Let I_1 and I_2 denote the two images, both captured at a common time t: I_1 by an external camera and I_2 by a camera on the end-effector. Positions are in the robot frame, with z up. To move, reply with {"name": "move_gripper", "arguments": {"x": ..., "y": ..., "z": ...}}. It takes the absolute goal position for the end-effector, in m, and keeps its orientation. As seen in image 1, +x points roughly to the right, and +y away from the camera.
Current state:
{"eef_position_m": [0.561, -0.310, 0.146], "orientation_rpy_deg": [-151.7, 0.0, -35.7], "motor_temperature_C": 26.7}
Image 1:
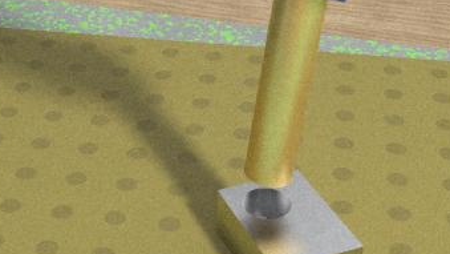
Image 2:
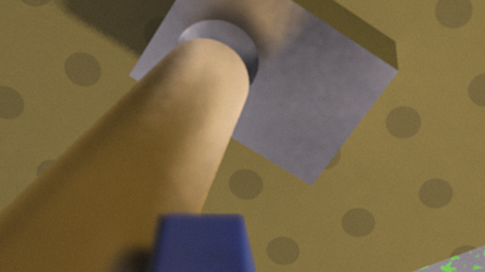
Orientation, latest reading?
[-151.7, 0.0, -35.7]

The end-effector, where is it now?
[0.561, -0.310, 0.146]
